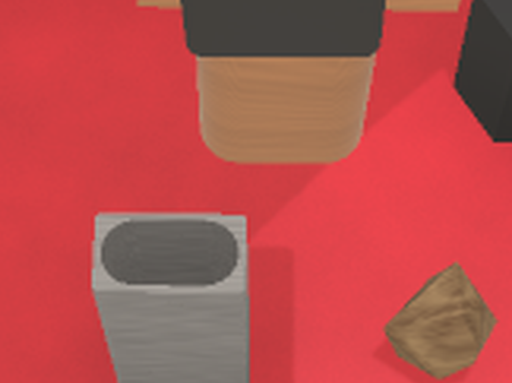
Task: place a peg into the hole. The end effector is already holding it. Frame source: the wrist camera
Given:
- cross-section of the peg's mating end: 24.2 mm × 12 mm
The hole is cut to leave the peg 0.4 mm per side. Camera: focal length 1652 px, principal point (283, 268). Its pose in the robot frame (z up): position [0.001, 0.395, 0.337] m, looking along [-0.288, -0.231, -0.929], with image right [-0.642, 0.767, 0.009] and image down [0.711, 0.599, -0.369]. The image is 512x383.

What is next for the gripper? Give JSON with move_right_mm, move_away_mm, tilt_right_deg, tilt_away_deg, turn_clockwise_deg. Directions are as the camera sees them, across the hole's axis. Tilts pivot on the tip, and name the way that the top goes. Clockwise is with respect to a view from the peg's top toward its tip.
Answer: {"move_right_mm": -19.5, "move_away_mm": 3.0, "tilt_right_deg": -1, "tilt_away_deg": 3, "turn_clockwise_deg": 1}
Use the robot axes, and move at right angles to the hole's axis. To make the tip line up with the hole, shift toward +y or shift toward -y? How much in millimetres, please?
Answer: 16.1 mm -y
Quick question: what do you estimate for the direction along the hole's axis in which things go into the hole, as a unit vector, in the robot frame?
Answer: [0.00, 0.00, -1.00]
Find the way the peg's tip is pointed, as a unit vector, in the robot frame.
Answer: [-0.03, -0.05, -1.00]
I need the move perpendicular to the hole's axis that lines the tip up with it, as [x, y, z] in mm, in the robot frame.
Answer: [11.4, -16.1, 0.0]
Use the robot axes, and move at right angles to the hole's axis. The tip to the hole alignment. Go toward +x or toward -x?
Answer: +x
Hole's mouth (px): (169, 252)
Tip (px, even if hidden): (281, 129)
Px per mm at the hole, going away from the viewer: 5.1
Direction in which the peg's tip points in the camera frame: [-0.03, 0.32, 0.95]
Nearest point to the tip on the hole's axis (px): (150, 119)
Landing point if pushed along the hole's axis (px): (279, 261)
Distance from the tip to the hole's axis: 19.7 mm
